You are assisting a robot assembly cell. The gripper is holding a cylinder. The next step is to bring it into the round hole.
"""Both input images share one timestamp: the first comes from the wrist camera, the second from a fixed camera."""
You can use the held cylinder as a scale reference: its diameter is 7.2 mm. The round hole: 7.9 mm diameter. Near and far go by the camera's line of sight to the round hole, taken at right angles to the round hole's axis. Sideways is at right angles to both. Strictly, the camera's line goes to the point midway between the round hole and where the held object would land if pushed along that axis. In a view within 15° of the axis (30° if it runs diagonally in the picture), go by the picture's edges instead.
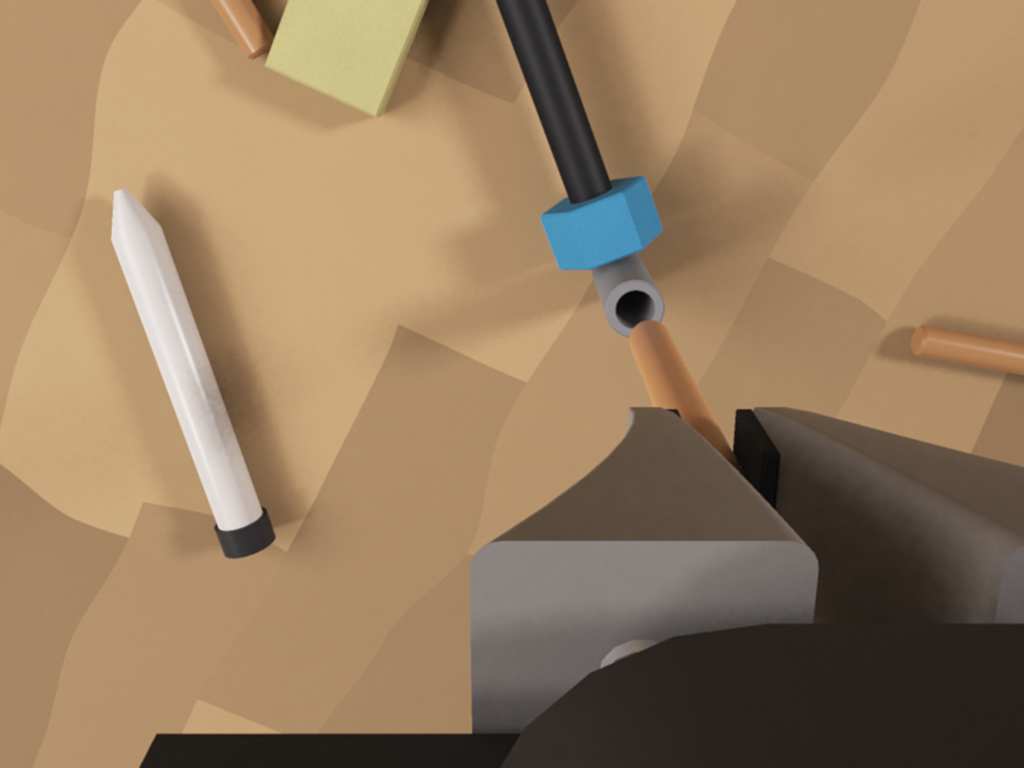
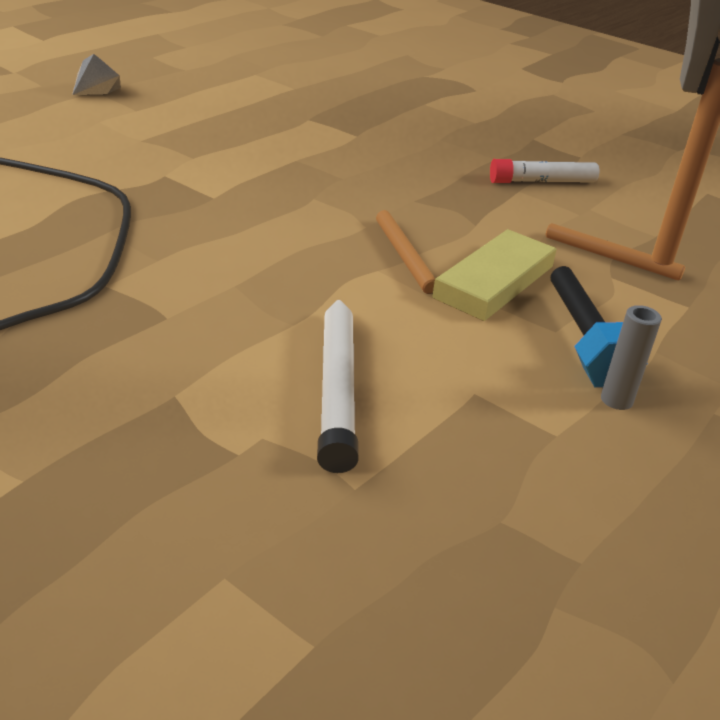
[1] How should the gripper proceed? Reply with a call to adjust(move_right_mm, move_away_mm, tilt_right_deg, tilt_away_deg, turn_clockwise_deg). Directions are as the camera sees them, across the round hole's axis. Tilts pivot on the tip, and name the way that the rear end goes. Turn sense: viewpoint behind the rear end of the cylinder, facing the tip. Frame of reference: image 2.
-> adjust(-0.1, 0.0, 0, 0, 0)
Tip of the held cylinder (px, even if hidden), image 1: (649, 338)
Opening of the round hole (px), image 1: (635, 309)
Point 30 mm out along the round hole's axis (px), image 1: (655, 353)
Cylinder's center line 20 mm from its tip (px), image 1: (664, 372)
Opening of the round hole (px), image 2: (644, 314)
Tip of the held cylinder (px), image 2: (661, 261)
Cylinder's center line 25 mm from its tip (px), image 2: (684, 190)
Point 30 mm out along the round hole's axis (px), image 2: (669, 236)
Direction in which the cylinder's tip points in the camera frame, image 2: [-0.07, 0.80, 0.60]
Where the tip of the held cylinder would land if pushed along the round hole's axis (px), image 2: (644, 314)
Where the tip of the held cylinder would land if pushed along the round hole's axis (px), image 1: (635, 309)
